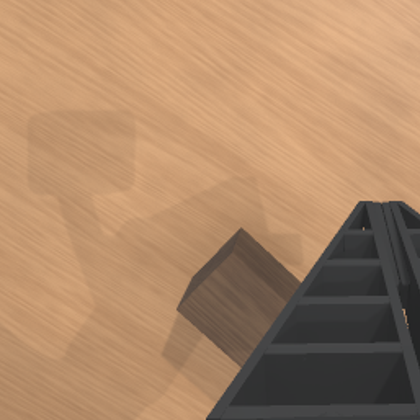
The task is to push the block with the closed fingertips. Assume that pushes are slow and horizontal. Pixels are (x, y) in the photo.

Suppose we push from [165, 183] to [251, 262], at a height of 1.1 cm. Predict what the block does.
It slides, and turns clockwise by about 35° (seen from above).
